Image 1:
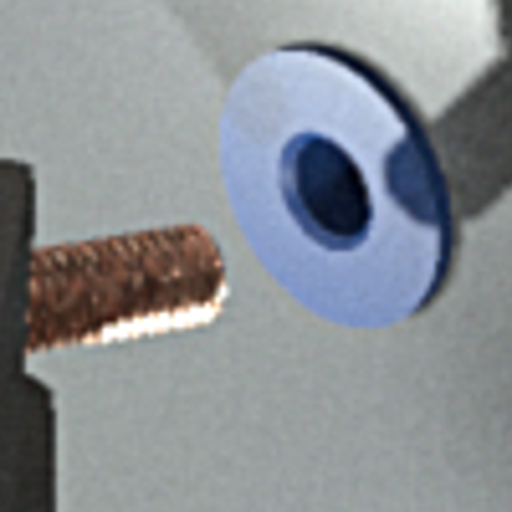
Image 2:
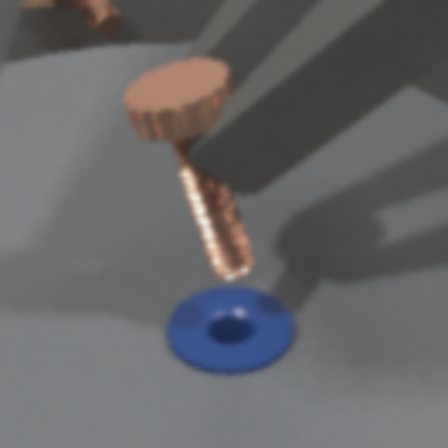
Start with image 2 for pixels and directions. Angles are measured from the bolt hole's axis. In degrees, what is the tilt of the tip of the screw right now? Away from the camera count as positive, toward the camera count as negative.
-7°
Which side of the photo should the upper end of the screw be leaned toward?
The right.
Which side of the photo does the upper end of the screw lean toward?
The left.
